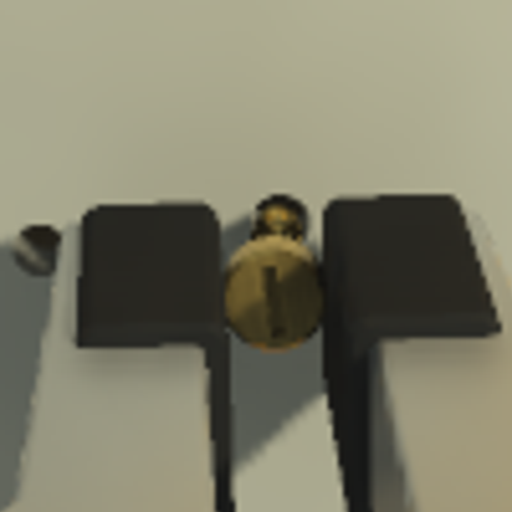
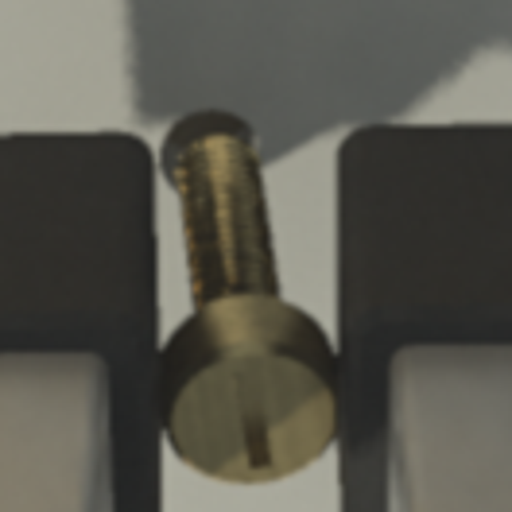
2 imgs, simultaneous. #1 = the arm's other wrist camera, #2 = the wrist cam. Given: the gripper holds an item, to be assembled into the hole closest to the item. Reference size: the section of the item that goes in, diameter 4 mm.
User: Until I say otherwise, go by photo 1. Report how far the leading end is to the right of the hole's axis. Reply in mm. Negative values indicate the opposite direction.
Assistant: 0

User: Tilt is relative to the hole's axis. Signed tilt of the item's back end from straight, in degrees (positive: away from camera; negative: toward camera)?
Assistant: -8°

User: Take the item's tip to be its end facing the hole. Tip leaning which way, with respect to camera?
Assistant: Away from the camera.
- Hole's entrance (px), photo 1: [280, 222]
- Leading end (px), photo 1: [276, 230]
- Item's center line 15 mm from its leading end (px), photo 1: [274, 285]
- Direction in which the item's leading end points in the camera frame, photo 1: [0.12, -0.19, 0.97]
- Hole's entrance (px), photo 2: [210, 156]
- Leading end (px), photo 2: [218, 169]
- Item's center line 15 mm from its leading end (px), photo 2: [245, 364]
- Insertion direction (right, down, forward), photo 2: [-0.04, -0.52, 0.85]
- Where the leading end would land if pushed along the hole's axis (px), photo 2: [216, 155]
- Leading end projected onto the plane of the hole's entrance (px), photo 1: [277, 222]
